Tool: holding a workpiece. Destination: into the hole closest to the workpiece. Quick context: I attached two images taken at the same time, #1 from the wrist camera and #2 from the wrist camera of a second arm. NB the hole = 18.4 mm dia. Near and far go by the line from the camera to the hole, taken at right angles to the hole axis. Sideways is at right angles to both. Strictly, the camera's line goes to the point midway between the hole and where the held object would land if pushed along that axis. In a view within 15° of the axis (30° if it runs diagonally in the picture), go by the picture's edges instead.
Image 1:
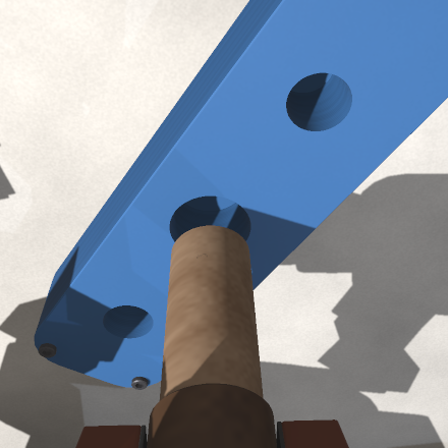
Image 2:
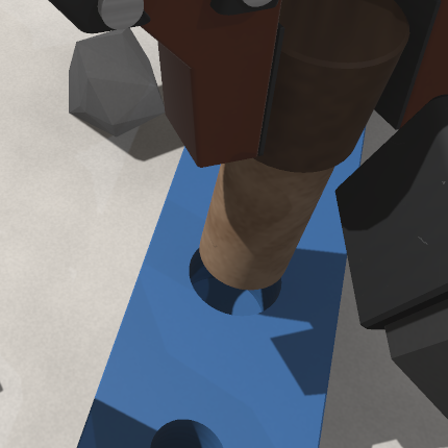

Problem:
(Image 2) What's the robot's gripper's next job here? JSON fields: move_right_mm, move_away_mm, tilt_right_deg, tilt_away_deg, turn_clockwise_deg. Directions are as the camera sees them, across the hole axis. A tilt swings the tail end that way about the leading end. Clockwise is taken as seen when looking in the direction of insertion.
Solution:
{"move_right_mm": 0.0, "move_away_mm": 0.0, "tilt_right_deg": 0, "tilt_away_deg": 0, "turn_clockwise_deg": 0}
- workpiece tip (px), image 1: (210, 255)
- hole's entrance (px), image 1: (210, 228)
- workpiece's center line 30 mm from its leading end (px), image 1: (211, 385)
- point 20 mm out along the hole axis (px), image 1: (210, 297)
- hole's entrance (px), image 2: (234, 275)
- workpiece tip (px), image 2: (243, 252)
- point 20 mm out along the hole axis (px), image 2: (255, 217)
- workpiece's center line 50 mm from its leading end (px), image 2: (317, 50)
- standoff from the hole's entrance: 8.5 mm
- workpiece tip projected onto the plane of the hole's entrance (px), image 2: (234, 275)
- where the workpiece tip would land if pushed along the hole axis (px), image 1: (210, 228)
